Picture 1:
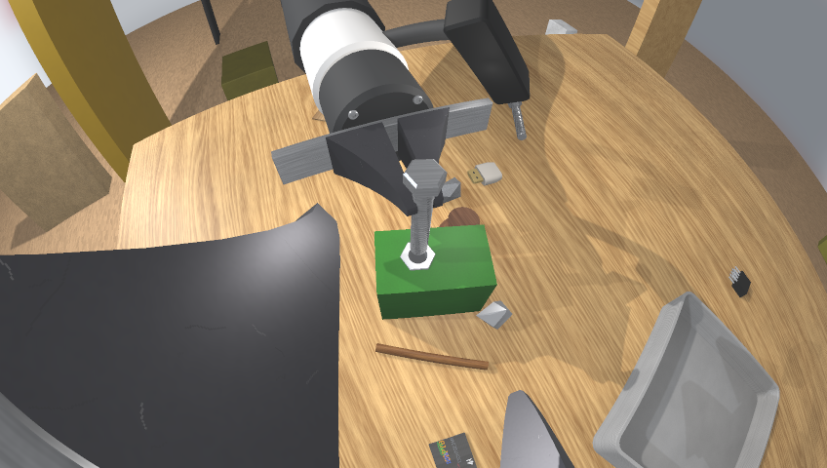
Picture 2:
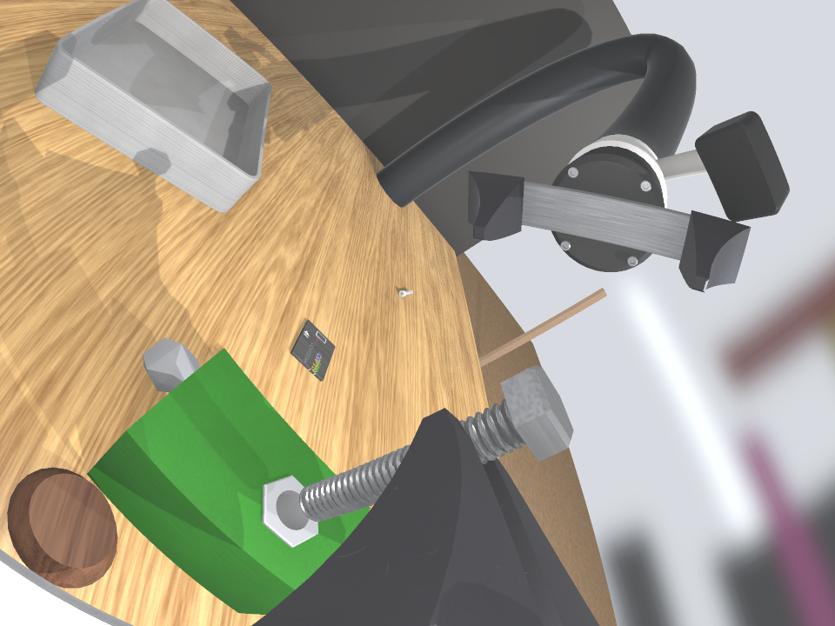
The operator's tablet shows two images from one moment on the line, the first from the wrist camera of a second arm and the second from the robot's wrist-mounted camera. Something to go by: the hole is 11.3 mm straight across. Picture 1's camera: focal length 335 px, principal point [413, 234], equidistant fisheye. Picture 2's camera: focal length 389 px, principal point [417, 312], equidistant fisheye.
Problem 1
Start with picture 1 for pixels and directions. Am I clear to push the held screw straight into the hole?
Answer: Yes. It's lined up and straight, so guide it straight in.
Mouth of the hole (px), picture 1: [417, 255]
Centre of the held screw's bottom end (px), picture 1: [418, 248]
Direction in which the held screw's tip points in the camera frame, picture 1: [-0.03, 0.51, 0.86]
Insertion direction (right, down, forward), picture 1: [-0.02, 0.51, 0.86]
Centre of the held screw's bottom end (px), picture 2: [313, 503]
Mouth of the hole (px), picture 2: [293, 510]
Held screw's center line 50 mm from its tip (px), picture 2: [488, 435]
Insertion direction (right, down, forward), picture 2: [-0.80, 0.49, 0.35]
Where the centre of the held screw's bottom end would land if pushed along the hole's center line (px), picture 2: [292, 509]
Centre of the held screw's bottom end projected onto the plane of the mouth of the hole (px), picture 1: [418, 254]
